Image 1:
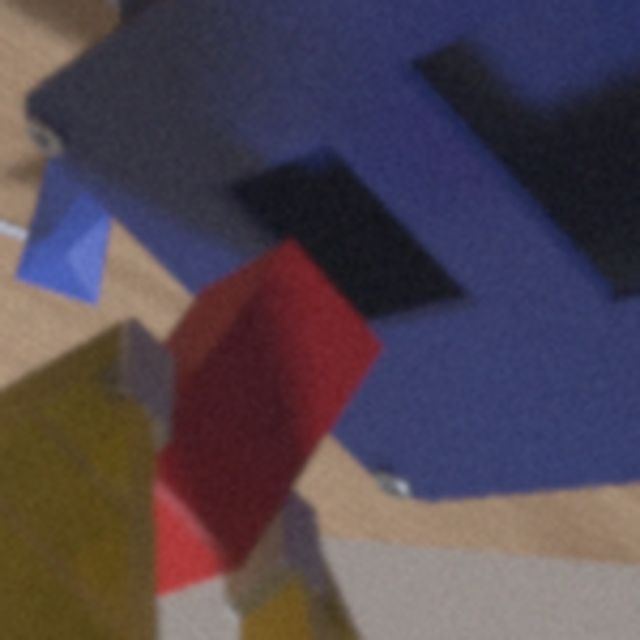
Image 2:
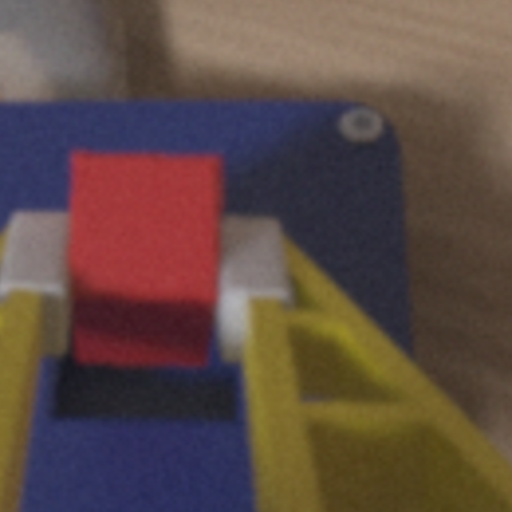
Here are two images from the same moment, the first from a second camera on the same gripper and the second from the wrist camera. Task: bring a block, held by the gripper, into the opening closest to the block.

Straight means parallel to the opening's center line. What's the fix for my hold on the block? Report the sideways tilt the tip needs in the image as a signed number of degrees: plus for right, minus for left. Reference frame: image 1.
2°
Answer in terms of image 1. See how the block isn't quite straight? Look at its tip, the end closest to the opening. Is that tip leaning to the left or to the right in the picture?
Left
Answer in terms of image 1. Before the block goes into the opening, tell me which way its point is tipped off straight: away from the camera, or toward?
Away
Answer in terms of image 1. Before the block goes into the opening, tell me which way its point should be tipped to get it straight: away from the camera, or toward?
Toward
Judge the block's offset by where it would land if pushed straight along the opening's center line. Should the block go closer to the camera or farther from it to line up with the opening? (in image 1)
Farther
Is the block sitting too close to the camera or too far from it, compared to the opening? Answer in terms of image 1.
Too close
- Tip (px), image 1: (294, 312)
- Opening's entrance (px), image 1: (339, 245)
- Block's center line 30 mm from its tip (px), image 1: (164, 499)
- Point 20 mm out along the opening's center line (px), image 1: (240, 375)
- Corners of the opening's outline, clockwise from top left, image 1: (219, 193), (325, 147), (468, 300), (352, 329)
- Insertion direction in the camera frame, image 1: [0.57, -0.74, 0.36]
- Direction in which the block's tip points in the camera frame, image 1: [0.47, -0.66, 0.59]
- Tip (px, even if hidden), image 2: (143, 303)
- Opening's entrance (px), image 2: (147, 332)
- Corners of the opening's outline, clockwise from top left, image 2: (63, 254), (238, 255), (237, 416), (53, 413)
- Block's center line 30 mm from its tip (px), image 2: (145, 237)
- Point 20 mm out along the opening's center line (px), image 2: (141, 255)
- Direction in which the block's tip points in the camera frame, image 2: [0.01, 0.27, 0.96]
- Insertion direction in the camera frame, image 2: [0.06, 0.51, 0.86]
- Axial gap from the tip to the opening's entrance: 10.9 mm
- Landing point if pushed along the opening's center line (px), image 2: (147, 343)
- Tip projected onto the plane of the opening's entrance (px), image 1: (347, 242)
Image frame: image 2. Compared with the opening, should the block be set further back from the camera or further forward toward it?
Further back
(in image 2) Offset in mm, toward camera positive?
1.5 mm
